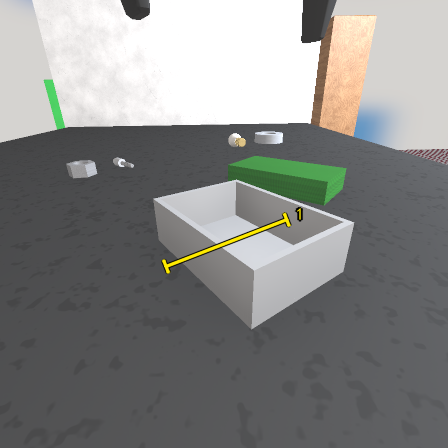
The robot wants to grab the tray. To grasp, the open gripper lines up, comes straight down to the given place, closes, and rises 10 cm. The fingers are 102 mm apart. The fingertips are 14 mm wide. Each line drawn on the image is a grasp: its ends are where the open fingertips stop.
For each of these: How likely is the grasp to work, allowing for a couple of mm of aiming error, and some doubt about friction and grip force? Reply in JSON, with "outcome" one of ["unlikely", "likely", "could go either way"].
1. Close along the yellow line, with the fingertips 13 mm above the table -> {"outcome": "likely"}
